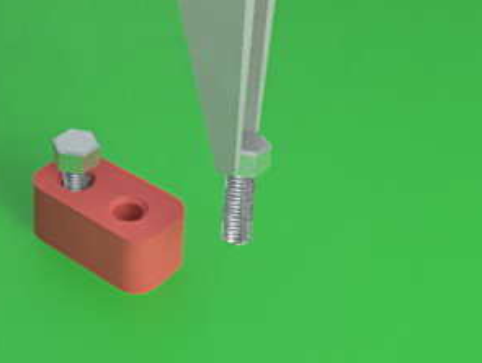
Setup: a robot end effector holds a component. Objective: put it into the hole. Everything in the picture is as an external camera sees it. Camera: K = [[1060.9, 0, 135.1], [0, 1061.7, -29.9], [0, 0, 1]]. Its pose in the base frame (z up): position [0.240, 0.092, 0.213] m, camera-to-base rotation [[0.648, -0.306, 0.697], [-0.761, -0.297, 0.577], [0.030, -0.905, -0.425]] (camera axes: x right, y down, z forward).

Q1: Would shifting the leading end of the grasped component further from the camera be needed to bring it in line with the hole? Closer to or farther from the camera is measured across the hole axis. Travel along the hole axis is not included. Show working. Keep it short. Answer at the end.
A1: Bottom at [235, 237], hole at [128, 208]
Gap along the axis ≈ 9.0 mm
Pushed straight in, it lands at [233, 263]
Its miss has a component of 47.4 px nearer to the camera
Scale that way ≈ 2.31 px/mm
Offset = 47.4 / 2.31 = 20.5 mm
Answer: yes
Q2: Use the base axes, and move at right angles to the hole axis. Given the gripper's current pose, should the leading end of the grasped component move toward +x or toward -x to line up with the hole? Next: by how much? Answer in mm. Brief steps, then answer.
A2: Move to the right ≈ -30.3 mm, along [0.59, -0.81, 0.00]
Move further from the camera ≈ 20.5 mm, along [0.81, 0.59, 0.00]
x: -30.3 × 0.59 + 20.5 × 0.81 = -1.3 mm
Answer: 1.3 mm -x
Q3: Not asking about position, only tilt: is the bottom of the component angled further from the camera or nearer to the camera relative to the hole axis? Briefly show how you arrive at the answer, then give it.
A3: If it were straight, the component would be seen about 51° from end-on
It's seen about 56° from end-on
Its top leans 56 - 51 = 5° further from the camera, so its bottom points nearer to the camera
Answer: nearer
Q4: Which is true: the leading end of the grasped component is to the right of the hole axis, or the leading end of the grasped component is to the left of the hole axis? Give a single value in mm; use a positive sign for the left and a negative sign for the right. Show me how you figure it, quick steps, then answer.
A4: Bottom at [235, 237], hole at [128, 208]
Gap along the axis ≈ 9.0 mm
Pushed straight in, it lands at [233, 263]
Its miss has a component of 108.0 px to the right
Scale that way ≈ 3.57 px/mm
Offset = 108.0 / 3.57 = 30.3 mm
Answer: -30.3
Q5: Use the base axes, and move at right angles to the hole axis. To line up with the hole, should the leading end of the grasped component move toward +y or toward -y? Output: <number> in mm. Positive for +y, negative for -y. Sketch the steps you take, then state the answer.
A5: Move to the right ≈ -30.3 mm, along [0.59, -0.81, 0.00]
Move further from the camera ≈ 20.5 mm, along [0.81, 0.59, 0.00]
y: -30.3 × -0.81 + 20.5 × 0.59 = 36.6 mm
Answer: 36.6
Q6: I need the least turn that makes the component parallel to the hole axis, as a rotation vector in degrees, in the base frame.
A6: [3, -4, 0]
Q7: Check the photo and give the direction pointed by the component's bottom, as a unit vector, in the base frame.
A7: [-0.08, -0.05, -1.00]
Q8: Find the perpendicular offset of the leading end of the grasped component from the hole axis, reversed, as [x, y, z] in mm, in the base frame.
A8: [-1.3, 36.6, 0.0]
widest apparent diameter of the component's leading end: 29 px
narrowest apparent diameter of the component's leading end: 16 px
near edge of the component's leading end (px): [236, 245]
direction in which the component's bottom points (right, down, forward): [-0.04, 0.94, 0.34]
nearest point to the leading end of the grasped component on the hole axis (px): [129, 183]
